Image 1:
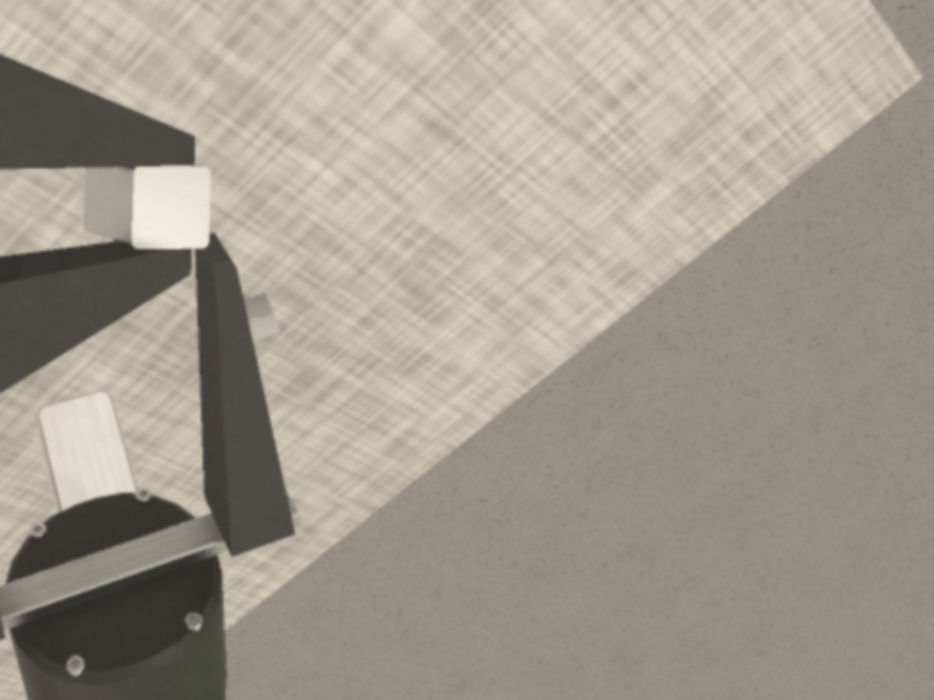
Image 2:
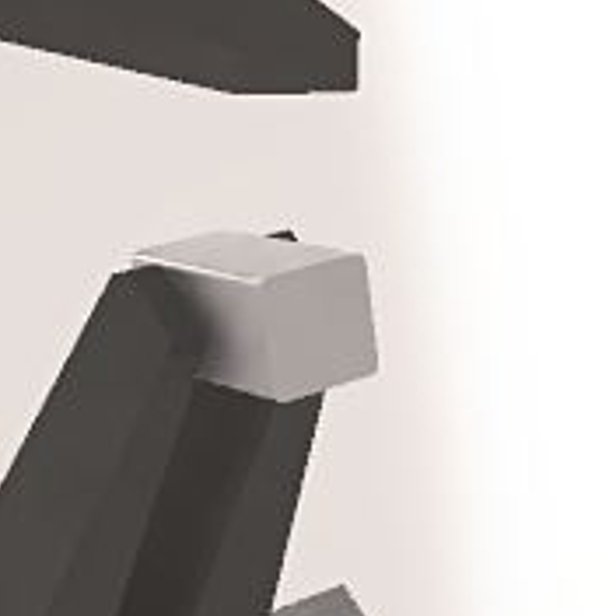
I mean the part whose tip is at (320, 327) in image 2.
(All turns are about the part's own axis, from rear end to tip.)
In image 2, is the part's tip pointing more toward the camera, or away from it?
Toward
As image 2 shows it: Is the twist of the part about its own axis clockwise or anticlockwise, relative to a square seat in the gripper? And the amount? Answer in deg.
0°
